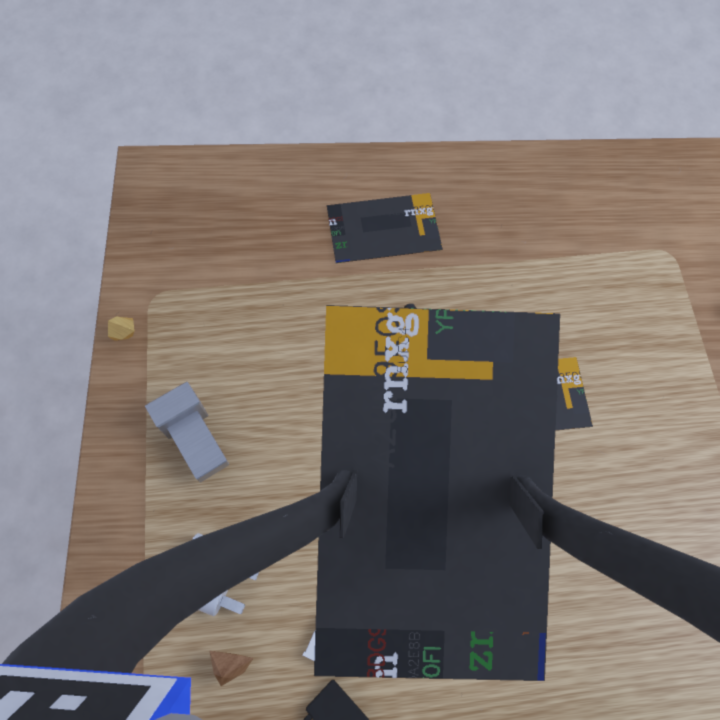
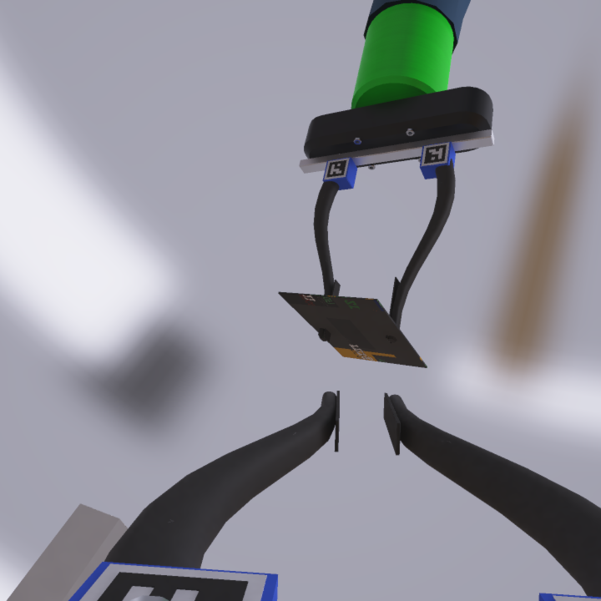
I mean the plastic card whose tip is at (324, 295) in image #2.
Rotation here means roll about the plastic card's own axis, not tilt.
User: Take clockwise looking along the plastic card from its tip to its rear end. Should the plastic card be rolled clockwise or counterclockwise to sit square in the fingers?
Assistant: counterclockwise

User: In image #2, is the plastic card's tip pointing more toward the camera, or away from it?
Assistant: toward
